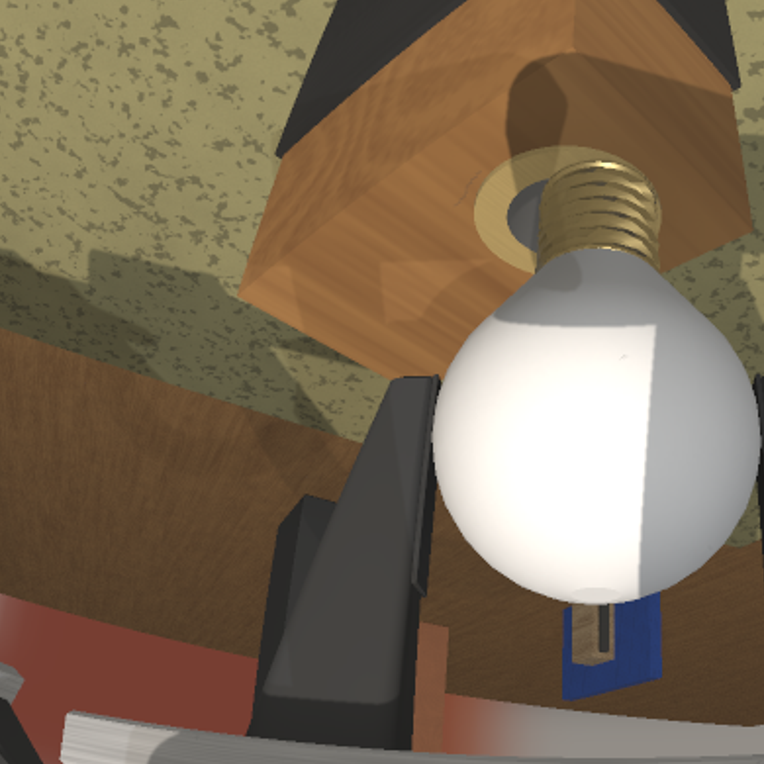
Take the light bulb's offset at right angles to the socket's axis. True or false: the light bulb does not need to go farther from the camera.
False
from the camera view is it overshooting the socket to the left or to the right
to the right
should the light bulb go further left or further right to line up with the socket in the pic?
further left
